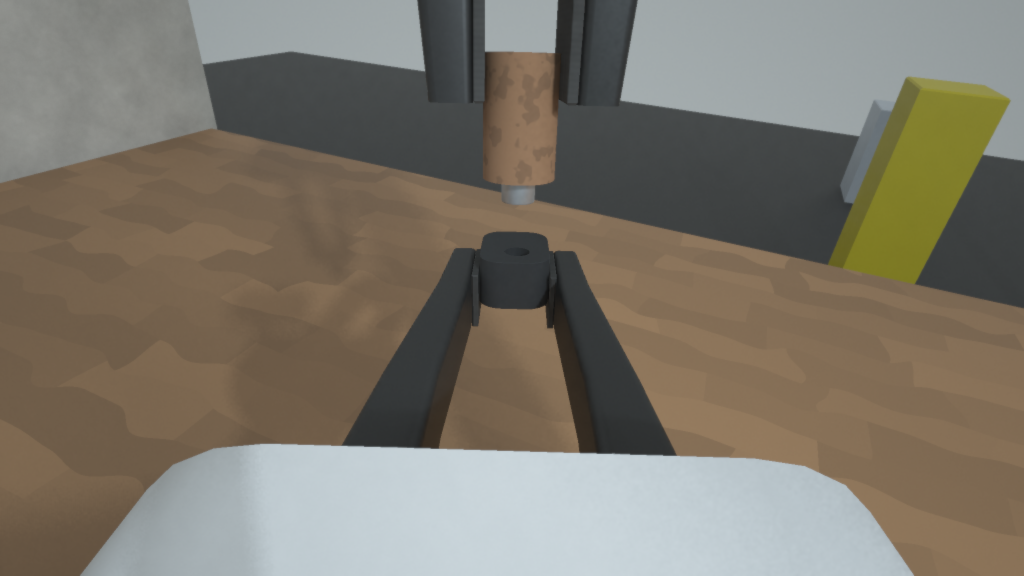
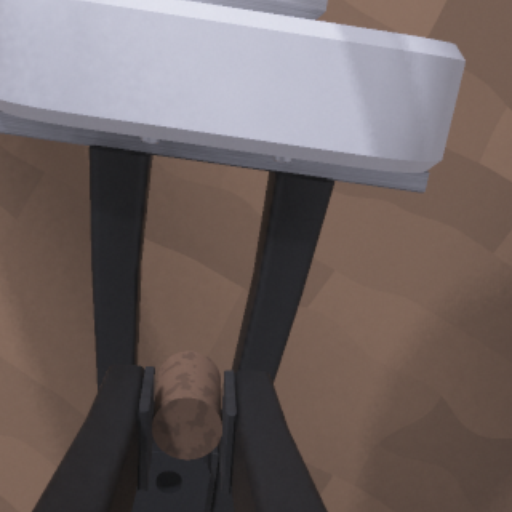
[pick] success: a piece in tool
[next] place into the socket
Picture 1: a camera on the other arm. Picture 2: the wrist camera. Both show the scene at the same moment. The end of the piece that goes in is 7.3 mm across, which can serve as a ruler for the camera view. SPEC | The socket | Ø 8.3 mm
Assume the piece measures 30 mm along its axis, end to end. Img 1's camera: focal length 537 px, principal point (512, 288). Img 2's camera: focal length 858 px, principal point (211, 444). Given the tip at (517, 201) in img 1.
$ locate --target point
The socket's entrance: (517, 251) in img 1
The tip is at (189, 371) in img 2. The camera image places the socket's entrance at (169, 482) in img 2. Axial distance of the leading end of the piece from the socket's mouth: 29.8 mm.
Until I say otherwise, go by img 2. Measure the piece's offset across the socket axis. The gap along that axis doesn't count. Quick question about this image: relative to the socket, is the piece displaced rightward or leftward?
It's displaced rightward.

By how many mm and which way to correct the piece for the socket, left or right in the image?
3.8 mm left

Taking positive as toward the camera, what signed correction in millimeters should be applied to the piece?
-51.5 mm

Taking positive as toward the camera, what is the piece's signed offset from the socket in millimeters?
+51.5 mm
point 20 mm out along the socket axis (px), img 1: (519, 191)
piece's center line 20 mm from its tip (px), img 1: (520, 105)
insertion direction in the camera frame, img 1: [-0.03, 0.92, 0.39]
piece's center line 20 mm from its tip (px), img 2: (188, 408)
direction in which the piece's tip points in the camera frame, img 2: [0.00, -0.49, 0.87]
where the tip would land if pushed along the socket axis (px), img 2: (191, 326)
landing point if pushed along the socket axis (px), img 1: (514, 322)
